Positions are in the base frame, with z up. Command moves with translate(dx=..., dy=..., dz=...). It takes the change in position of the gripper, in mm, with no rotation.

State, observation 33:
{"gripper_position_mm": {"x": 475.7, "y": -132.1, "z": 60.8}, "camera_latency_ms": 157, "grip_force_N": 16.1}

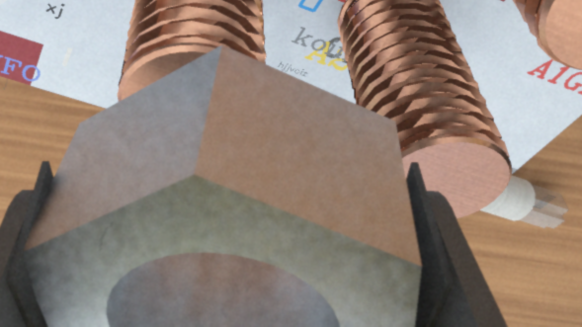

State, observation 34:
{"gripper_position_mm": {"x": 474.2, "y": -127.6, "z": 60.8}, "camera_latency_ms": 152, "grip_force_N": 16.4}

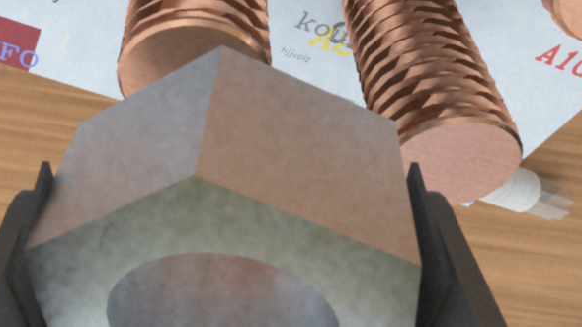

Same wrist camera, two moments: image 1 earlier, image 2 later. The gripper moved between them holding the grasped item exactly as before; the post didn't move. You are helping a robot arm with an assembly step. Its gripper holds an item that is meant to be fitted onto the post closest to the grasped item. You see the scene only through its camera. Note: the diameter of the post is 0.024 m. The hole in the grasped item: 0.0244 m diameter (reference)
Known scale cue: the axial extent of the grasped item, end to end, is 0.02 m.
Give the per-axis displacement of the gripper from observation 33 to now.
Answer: {"x": -1.5, "y": 4.5, "z": 0.0}
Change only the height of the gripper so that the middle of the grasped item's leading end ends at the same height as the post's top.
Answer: translate(dx=0.0, dy=0.0, dz=-16.3)
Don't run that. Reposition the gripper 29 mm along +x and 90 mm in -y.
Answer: translate(dx=29.0, dy=-90.0, dz=0.0)
